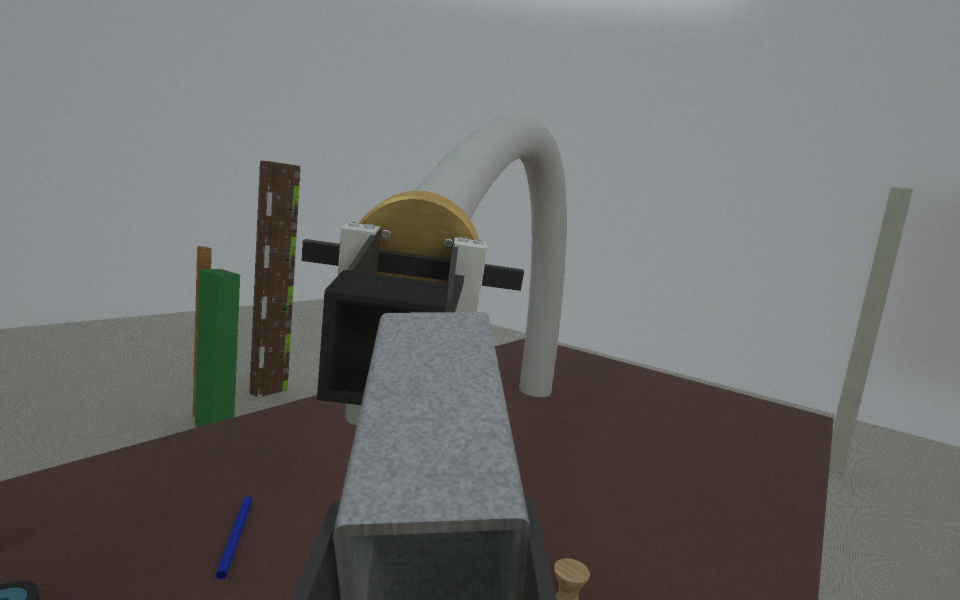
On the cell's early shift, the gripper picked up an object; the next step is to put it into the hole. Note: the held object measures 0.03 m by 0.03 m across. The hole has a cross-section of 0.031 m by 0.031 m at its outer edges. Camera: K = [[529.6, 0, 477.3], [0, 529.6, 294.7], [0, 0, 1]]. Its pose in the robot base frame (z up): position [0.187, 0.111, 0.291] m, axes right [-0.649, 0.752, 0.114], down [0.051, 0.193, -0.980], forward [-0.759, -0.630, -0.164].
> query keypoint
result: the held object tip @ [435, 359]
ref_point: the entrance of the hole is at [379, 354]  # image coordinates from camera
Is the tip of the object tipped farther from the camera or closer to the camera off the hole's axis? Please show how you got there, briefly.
Tip at [435, 359]
50 mm back along its center line: [434, 490]
If it were straight, that would be at [422, 461]
The difference has a component of 26.9 px farther from the camera
At about 4.42 px/mm, that's 26.9 / 4.42 = 6.1 mm
Its tail end leans asin(6.1 / 50) = 7° that way, so its tip points closer to the camera
=> Closer
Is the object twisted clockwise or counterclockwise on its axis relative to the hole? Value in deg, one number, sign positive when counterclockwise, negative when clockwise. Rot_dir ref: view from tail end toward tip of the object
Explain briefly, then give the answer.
Across its tip, its midline runs from [382, 360] to [487, 358]
Matched to the hole, that would run from [382, 354] to [487, 364]
So it's rolled about 8° counterclockwise
=> 8
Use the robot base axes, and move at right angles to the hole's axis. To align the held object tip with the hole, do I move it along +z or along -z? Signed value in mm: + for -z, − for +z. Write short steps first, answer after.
Move right ≈ -16.7 mm, along [-0.69, 0.71, -0.16]
Move farther from the camera ≈ 12.0 mm, along [0.03, -0.19, -0.98]
z: -16.7 × -0.16 + 12.0 × -0.98 = -9.1 mm
=> 9.1
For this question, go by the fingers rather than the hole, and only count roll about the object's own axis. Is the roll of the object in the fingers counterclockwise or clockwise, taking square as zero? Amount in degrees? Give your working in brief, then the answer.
Across its tip, its midline runs from [382, 360] to [487, 358]
Square in the fingers, that would run from [382, 360] to [487, 358]
So it's rolled about 0°
=> 0°
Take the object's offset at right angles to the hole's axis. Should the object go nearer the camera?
No
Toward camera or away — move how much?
12.0 mm away from the camera.
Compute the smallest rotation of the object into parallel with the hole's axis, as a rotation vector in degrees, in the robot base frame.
[5, -6, -3]
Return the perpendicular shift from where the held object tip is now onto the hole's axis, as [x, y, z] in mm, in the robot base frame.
[11.8, -14.2, -9.2]
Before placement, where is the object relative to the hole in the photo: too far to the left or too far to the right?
It's too far to the right.
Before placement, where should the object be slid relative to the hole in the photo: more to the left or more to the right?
It should be slid more to the left.
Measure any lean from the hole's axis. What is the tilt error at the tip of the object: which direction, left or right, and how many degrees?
Left, 5°
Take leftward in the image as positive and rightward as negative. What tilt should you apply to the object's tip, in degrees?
-5°
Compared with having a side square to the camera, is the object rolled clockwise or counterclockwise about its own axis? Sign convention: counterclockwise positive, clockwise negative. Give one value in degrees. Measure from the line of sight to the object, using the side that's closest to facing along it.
1
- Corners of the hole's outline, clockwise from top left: [335, 303], [433, 316], [421, 403], [328, 391]
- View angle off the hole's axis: 24°
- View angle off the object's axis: 31°
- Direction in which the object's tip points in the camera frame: [-0.07, -0.41, 0.91]
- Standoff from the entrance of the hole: 20.8 mm
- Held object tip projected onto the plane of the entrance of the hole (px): [438, 334]
